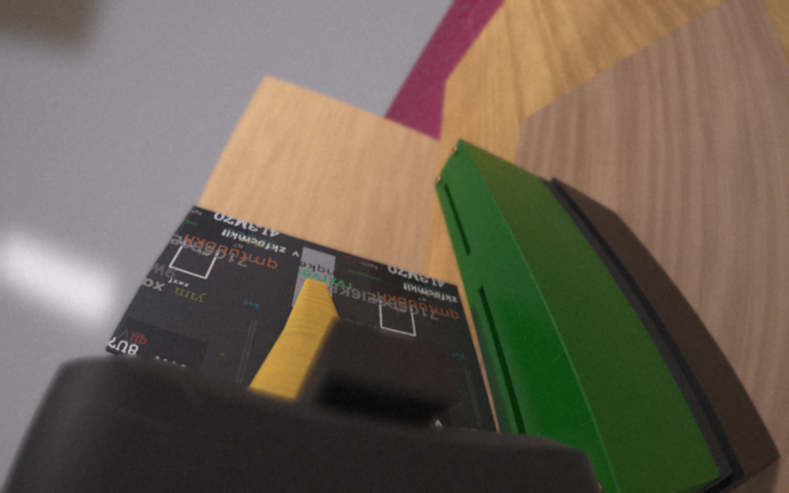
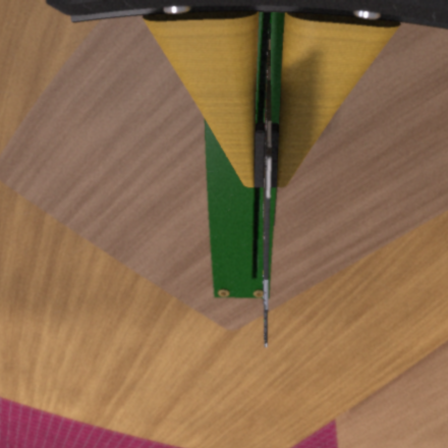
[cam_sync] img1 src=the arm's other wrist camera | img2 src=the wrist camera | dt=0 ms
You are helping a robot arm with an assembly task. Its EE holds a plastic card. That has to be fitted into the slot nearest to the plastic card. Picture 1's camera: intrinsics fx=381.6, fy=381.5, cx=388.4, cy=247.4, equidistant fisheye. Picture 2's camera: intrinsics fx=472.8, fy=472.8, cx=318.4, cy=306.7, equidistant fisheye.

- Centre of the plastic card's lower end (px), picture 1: [475, 349]
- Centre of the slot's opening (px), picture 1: [499, 354]
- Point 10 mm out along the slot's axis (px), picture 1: [470, 347]
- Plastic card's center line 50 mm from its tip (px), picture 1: [296, 306]
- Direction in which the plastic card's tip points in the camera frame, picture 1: [0.92, 0.29, 0.27]
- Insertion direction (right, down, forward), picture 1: [0.91, 0.30, 0.27]
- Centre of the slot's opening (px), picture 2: [262, 84]
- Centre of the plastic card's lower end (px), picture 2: [266, 96]
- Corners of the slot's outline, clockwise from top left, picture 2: [263, 11], [271, 11], [262, 149], [255, 149]
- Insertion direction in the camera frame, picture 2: [-0.07, -0.77, 0.63]
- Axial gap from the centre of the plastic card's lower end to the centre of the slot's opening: 7 mm
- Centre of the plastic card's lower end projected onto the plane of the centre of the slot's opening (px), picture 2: [266, 88]
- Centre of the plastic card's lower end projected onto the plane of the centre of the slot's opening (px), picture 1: [495, 354]
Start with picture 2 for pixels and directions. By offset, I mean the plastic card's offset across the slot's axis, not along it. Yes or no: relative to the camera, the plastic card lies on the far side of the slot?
Yes
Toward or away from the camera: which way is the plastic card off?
Away from the camera
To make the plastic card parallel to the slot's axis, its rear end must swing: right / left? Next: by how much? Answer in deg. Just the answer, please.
Left, 1°
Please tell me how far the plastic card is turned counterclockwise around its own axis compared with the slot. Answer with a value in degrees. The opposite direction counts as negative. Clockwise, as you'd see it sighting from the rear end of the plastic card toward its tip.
1
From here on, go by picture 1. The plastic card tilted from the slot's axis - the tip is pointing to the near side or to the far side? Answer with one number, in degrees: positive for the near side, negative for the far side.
0
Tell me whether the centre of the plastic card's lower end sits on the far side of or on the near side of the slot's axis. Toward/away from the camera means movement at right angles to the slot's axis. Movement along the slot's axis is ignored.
Far side
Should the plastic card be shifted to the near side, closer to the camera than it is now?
Yes
